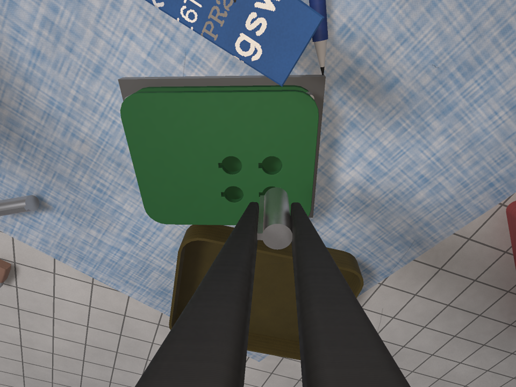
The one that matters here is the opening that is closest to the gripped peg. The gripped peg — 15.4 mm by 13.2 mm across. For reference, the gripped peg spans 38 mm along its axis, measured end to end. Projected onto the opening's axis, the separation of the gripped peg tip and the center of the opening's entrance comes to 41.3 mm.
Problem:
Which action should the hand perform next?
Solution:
Tilt the gripped peg's rear end 5.8° to the far side, pivoting on its leading end. Move the gripped peg 0.26 cm left. Then push it straight in.
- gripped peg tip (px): (276, 198)
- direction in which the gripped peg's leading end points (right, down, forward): [0.04, -0.42, 0.90]
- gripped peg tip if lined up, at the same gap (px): (271, 198)
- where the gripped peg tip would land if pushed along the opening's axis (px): (275, 165)
